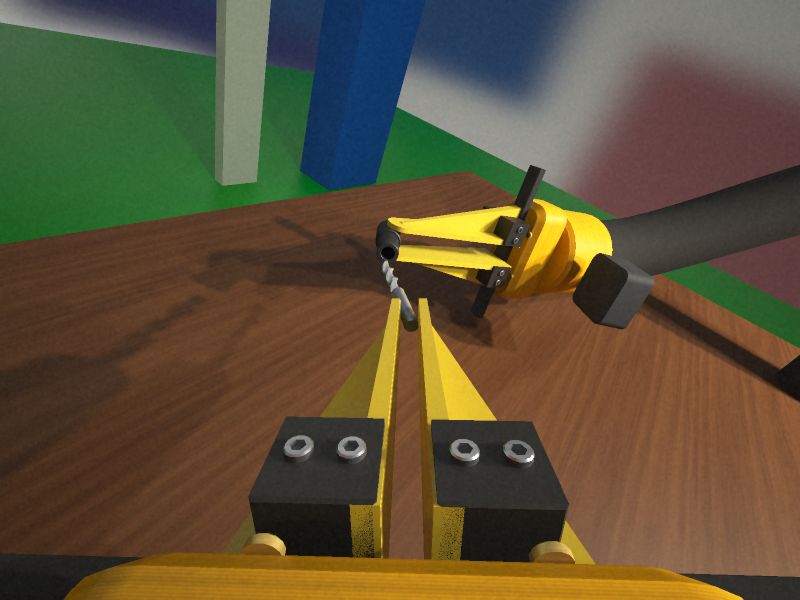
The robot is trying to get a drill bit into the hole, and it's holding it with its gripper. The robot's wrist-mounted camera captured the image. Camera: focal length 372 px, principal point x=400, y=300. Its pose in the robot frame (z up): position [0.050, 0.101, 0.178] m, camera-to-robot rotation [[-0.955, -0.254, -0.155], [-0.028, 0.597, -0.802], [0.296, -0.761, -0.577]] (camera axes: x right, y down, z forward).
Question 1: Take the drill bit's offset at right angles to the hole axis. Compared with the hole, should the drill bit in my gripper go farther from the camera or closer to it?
It should go closer to the camera.
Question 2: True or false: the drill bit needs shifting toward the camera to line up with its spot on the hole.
True
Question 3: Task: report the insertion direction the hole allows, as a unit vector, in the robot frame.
[0.00, -0.99, -0.15]
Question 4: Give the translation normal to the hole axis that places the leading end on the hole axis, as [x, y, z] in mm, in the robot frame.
[0.0, -0.4, 2.9]
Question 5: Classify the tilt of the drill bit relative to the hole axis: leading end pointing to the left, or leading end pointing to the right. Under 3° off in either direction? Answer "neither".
Left
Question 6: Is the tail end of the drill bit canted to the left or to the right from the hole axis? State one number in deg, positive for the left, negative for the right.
-8
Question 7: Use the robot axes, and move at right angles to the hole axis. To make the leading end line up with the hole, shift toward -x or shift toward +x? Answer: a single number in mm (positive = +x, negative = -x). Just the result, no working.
0.0
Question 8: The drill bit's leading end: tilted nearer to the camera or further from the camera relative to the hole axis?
Further
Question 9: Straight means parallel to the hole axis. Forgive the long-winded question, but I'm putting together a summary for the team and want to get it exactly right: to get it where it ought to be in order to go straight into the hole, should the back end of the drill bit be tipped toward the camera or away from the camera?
Away
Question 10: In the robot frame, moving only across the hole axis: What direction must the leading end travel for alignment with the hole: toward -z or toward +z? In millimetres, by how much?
+z, 2.9 mm
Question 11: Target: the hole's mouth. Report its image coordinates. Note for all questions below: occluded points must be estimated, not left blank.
x=387, y=253
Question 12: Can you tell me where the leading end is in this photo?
x=385, y=265
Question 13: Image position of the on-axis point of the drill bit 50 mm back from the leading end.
x=401, y=301
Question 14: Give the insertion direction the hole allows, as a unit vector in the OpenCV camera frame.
[-0.02, -0.48, 0.88]
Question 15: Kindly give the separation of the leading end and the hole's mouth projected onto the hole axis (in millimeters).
10.5 mm
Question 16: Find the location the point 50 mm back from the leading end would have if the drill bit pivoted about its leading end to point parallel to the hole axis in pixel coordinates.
x=384, y=311
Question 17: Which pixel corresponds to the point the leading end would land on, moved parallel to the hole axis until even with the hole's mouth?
x=386, y=258
